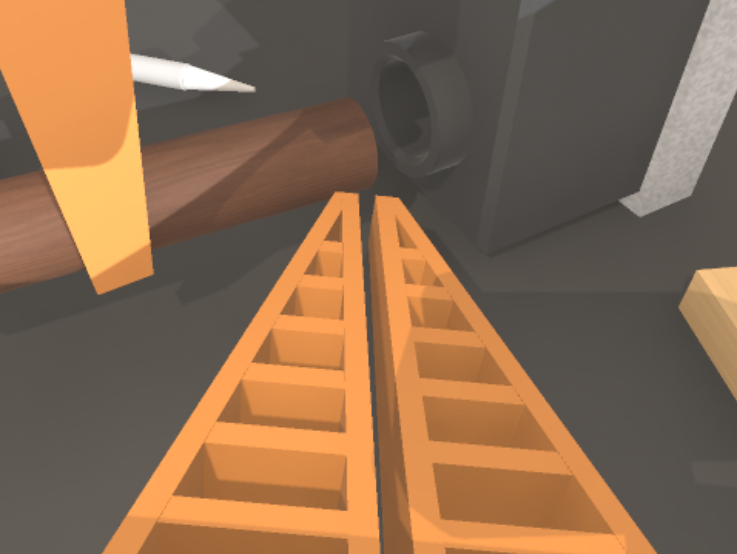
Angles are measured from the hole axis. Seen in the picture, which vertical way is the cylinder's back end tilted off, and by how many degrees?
Up, 3.1°
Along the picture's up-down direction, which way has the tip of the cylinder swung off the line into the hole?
Downward
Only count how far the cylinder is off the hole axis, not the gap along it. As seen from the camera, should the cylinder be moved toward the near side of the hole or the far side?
near
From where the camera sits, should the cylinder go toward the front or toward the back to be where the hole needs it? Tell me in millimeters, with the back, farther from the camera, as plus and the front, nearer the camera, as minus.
-2.6 mm
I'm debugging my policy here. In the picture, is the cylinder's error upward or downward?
Downward
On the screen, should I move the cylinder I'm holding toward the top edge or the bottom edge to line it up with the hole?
top
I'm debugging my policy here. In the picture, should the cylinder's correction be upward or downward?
Upward
